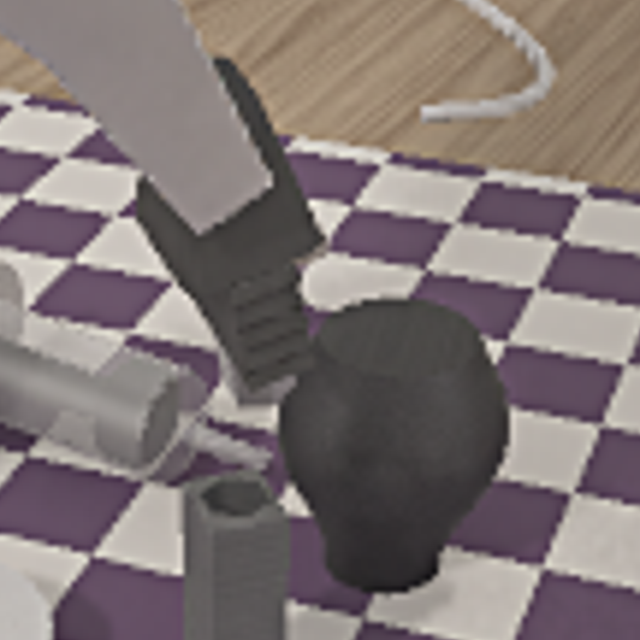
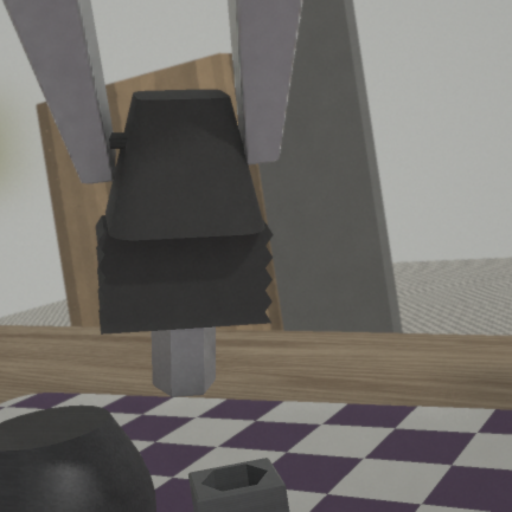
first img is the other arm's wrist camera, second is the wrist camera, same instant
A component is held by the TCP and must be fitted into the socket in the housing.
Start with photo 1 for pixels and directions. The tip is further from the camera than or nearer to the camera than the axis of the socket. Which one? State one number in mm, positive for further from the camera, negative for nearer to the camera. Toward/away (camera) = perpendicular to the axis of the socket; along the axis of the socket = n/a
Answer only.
7.0
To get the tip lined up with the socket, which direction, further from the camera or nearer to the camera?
Nearer
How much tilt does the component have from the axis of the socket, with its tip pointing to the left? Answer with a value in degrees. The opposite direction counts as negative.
-10
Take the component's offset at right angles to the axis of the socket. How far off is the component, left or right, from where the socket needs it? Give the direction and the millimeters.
3.5 mm right
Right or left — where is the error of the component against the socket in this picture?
Right
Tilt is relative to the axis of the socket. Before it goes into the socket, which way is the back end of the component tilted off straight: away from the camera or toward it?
The back end is tilted 11° toward the camera.
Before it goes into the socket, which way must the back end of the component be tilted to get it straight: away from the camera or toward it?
The back end must be tilted 11° away from the camera.
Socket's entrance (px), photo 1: [235, 497]
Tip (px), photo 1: [260, 387]
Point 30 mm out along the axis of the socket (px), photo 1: [237, 317]
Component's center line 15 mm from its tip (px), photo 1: [244, 306]
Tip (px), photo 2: [184, 383]
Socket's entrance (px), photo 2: [234, 477]
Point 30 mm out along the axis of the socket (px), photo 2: [206, 293]
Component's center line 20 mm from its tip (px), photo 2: [182, 270]
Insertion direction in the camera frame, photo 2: [0.15, 0.99, 0.02]
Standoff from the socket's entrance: 14.9 mm
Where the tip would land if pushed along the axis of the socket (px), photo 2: [197, 470]
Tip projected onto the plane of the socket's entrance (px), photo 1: [259, 471]
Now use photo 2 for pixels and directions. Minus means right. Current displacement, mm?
5.8 mm
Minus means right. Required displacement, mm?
-5.8 mm
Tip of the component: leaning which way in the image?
Left
